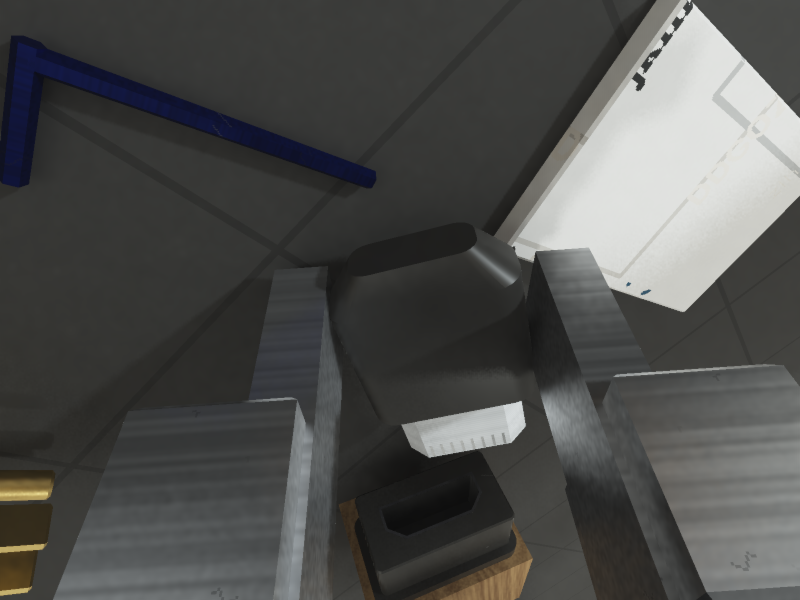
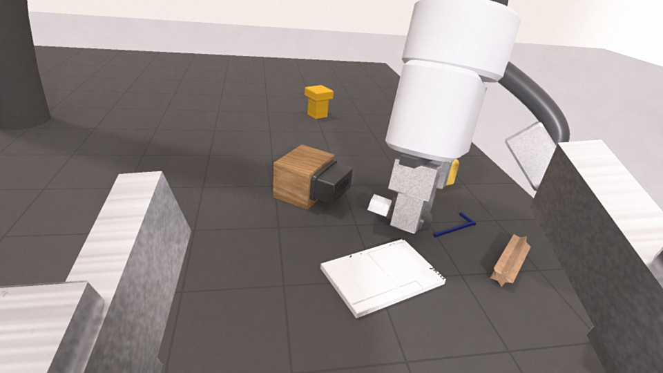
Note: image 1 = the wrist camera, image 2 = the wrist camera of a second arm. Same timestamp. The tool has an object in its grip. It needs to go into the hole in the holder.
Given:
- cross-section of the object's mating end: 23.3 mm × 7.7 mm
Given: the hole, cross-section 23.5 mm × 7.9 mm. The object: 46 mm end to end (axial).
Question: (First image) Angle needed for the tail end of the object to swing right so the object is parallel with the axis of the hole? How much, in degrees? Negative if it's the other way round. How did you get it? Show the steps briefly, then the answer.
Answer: Tip at (467, 434)
30 mm back along its center line: (435, 329)
If it were straight, that would be at (473, 334)
The difference has a component of 38.1 px left
At about 6.22 px/mm, that's 38.1 / 6.22 = 6.1 mm
Its tail end leans asin(6.1 / 30) = 12° that way, so its tip points right
Answer: +12

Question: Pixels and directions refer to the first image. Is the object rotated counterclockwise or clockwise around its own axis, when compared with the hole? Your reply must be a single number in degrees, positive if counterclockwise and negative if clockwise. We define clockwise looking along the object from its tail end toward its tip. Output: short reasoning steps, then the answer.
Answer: Across its tip, its midline runs from (411, 444) to (525, 423)
Matched to the hole, that would run from (414, 459) to (518, 409)
So it's rolled about 18° clockwise
Answer: -18

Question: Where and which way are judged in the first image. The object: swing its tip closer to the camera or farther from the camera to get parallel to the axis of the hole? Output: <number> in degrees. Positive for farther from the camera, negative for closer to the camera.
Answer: +3

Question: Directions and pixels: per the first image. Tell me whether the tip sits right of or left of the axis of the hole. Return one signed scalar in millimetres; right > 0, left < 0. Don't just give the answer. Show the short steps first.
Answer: Tip at (467, 434), hole at (433, 506)
Gap along the axis ≈ 27.9 mm
Pushed straight in, it lands at (463, 495)
Its miss has a component of 30.3 px right
Scale that way ≈ 4.2 px/mm
Offset = 30.3 / 4.2 = 7.2 mm
Answer: +7.2

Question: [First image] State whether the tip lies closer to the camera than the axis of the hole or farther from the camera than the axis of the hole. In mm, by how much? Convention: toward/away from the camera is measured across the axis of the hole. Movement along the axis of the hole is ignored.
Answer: Farther, 3.1 mm

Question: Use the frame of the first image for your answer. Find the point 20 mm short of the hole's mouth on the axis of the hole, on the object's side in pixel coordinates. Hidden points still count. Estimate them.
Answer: (431, 465)

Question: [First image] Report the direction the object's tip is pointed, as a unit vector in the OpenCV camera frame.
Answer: [0.26, 0.74, 0.62]

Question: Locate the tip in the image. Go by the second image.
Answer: (371, 201)

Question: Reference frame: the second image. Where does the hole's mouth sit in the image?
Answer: (342, 186)

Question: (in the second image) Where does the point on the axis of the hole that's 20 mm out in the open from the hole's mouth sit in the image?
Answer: (365, 193)

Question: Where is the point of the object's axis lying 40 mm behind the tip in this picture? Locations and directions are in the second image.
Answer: (421, 219)

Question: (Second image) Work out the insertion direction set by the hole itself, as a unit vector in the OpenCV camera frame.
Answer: [-0.89, -0.30, 0.35]

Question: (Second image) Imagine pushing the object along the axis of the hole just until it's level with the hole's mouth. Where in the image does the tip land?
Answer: (338, 190)

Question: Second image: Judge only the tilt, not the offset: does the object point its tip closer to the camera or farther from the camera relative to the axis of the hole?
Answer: Closer

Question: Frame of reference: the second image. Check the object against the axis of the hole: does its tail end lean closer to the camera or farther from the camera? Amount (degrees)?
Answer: Farther, 12°
